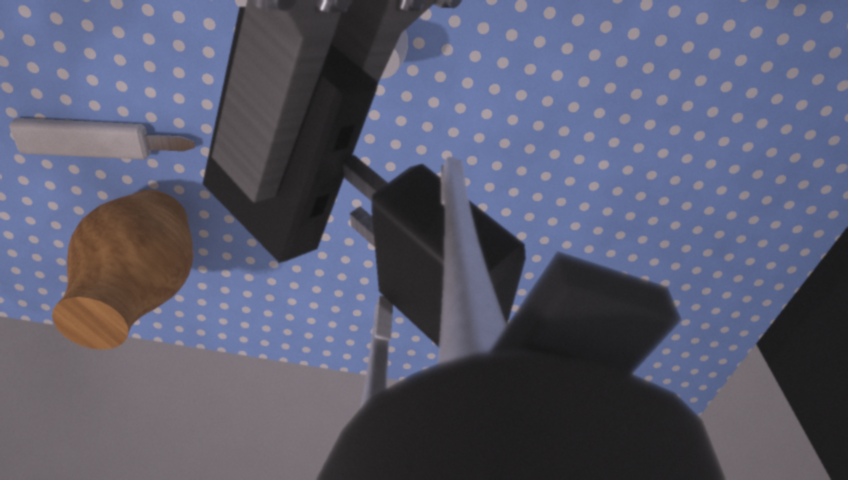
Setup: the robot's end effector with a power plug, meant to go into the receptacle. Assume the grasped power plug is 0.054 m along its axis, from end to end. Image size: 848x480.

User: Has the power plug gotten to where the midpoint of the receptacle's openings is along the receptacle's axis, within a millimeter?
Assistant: yes
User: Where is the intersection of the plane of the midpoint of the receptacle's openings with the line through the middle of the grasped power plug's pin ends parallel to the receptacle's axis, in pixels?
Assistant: [349, 189]
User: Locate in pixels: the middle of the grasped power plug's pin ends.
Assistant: [351, 191]
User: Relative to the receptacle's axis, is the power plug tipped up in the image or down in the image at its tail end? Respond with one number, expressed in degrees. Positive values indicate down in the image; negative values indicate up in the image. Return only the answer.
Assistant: -1
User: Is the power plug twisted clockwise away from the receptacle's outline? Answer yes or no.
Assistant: No
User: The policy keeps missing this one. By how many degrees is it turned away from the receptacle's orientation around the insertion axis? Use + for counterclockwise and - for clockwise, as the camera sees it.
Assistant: 27°
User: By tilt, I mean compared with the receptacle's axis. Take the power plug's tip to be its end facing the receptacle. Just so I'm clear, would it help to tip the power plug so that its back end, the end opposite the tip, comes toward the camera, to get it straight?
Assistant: No
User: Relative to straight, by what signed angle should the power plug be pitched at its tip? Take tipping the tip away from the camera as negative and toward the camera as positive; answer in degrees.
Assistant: +3°
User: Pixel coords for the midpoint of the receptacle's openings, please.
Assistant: [331, 173]
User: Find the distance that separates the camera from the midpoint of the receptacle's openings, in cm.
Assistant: 16.6 cm
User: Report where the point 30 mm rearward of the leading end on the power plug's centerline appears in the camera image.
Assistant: [428, 258]
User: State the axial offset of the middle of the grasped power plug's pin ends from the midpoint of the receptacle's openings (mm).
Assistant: 0.8 mm
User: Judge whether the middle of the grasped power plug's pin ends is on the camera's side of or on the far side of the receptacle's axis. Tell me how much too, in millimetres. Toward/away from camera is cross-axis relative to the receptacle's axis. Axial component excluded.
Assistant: far side, 13.2 mm
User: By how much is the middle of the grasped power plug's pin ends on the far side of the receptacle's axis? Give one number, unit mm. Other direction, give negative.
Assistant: 13.2
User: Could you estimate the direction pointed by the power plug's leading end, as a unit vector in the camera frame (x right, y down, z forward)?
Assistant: [-0.70, -0.60, 0.38]
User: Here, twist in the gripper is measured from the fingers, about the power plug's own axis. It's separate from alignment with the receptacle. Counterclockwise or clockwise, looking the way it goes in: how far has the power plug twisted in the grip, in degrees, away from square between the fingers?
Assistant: counterclockwise, 27 degrees
